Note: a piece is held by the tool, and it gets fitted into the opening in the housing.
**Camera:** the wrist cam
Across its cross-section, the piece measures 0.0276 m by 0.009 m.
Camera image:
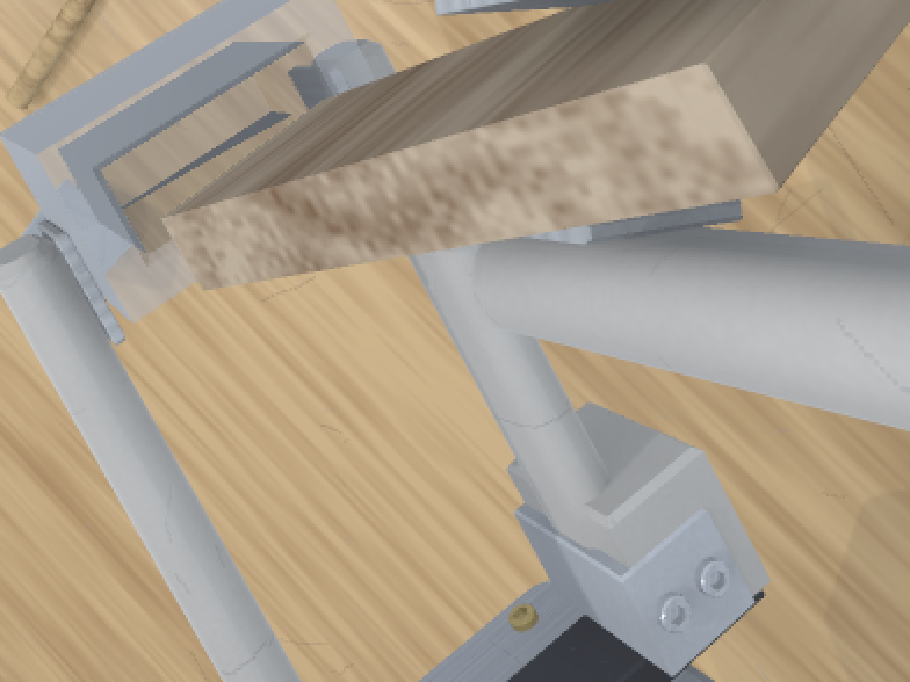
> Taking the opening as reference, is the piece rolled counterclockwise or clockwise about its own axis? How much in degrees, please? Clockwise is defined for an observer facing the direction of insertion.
clockwise, 1°
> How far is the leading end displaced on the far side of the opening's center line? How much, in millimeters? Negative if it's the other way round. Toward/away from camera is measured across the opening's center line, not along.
2.3
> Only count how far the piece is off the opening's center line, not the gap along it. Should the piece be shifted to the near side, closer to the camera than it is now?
Yes
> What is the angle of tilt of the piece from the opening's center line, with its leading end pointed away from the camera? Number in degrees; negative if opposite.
-8
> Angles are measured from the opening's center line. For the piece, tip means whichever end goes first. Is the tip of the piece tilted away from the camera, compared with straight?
No
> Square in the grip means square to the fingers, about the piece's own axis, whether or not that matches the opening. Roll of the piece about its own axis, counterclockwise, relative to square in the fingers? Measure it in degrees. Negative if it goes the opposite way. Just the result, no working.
24
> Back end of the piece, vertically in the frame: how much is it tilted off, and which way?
19°, up
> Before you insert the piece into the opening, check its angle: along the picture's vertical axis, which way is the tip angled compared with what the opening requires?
Down
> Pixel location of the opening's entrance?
[231, 146]
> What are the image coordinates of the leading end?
[265, 190]
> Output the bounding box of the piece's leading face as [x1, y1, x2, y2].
[159, 100, 358, 291]
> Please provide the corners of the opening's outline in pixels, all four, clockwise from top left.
[102, 170], [308, 42], [351, 123], [150, 256]
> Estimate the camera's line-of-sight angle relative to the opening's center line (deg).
21°
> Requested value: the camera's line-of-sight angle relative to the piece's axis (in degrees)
35°
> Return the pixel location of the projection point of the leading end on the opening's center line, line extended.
[256, 153]
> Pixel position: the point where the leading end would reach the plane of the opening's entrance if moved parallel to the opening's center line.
[239, 181]
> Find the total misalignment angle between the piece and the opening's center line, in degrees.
21°
